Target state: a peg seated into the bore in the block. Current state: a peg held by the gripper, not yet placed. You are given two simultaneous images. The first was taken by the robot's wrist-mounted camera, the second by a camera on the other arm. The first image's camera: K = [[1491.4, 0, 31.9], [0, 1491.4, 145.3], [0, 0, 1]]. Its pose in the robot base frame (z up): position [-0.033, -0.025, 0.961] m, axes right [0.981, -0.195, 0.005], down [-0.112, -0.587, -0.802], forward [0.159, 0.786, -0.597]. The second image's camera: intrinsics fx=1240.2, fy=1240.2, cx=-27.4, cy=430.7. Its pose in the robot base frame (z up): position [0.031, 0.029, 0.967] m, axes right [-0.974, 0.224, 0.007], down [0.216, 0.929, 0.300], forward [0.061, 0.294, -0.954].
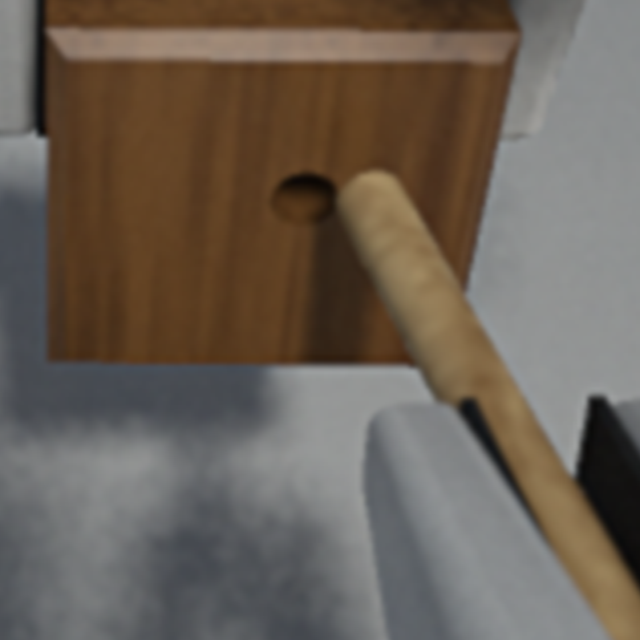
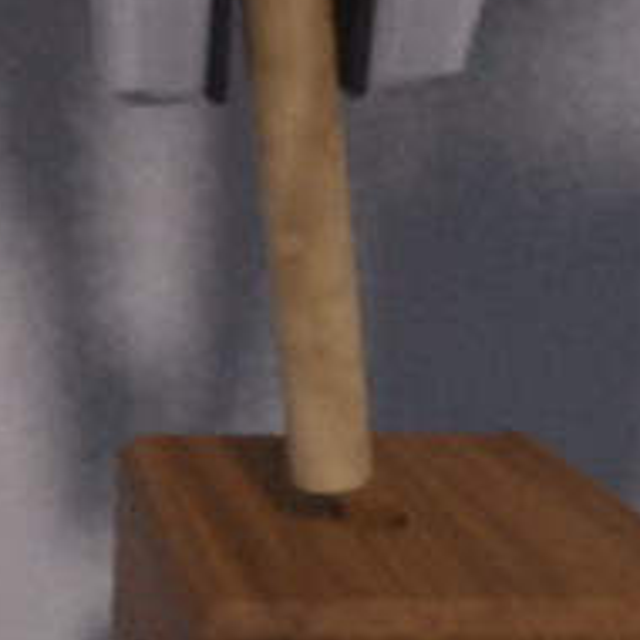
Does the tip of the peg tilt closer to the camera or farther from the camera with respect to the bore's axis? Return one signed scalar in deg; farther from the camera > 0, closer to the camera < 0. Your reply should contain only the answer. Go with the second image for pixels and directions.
+4
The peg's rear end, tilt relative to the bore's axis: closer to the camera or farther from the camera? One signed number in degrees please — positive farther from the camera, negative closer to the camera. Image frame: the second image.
-4
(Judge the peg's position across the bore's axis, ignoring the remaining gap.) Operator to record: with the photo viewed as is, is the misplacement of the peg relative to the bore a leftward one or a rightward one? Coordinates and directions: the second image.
Leftward
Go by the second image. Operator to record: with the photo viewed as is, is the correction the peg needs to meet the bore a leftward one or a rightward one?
Rightward
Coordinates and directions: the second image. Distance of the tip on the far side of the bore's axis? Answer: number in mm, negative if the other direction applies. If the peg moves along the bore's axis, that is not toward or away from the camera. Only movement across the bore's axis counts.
-4.8
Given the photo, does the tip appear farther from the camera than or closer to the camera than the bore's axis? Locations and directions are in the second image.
closer
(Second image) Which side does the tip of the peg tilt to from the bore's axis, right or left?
right
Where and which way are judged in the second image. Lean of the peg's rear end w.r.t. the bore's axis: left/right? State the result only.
left
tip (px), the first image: (367, 197)
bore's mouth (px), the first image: (304, 199)
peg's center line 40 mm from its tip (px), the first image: (587, 595)
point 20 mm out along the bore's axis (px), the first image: (336, 363)
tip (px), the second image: (331, 480)
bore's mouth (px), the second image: (368, 516)
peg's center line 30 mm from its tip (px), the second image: (288, 47)
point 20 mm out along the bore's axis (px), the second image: (396, 251)
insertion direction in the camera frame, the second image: [0.00, 0.95, 0.31]
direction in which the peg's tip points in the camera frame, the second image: [0.18, 0.93, 0.31]
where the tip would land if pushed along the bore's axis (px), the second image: (326, 535)
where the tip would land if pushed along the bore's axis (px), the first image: (359, 166)
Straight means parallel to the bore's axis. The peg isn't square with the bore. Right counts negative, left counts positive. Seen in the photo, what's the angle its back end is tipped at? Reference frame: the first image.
-10°
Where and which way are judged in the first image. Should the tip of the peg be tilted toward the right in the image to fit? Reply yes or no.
yes
